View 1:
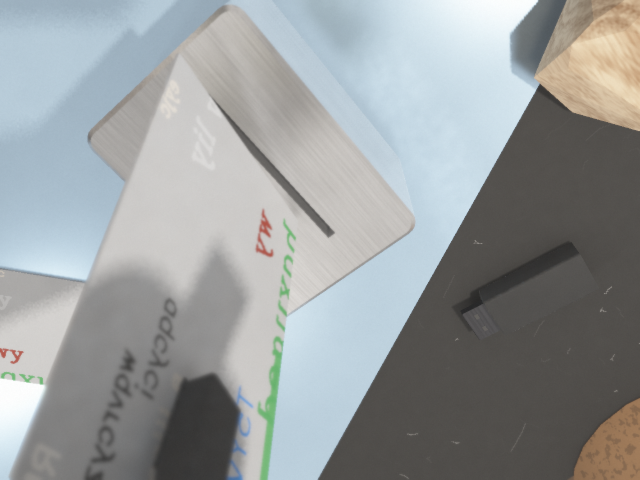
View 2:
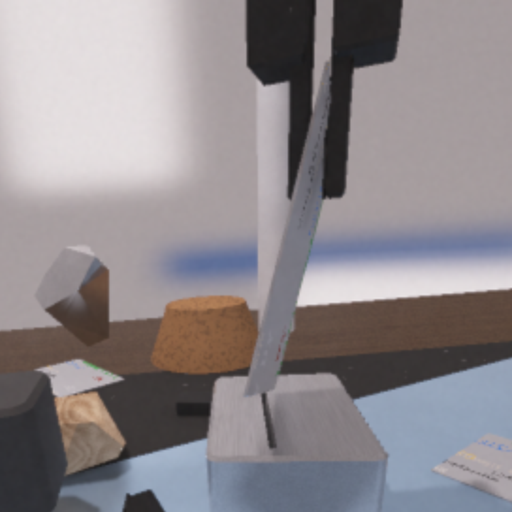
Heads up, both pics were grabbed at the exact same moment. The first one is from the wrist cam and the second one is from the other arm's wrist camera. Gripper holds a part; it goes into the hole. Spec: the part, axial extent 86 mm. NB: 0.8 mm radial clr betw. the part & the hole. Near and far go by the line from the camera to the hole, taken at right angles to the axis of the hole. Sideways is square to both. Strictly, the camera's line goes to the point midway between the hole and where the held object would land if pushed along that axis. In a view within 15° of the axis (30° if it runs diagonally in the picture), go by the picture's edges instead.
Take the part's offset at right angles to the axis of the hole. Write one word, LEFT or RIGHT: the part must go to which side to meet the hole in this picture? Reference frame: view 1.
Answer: RIGHT
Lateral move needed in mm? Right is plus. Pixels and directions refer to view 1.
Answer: 5.2 mm
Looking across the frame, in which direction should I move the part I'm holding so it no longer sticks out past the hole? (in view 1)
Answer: To the right.
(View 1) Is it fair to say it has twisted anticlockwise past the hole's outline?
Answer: No
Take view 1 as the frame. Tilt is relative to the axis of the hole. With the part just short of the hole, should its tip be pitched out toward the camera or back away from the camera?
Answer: Back away from the camera
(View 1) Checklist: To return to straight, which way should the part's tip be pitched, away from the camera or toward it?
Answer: The tip should be pitched 21° away from the camera.
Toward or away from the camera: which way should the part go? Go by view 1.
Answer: Away from the camera
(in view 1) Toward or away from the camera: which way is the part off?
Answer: Toward the camera
